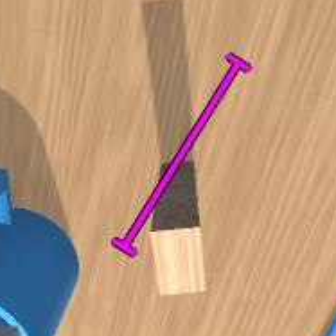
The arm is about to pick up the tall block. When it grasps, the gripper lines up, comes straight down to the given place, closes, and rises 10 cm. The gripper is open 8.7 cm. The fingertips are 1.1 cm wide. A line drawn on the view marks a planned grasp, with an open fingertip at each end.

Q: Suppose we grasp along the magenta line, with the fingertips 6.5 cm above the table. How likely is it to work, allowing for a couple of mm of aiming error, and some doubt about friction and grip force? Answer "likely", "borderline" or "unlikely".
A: unlikely
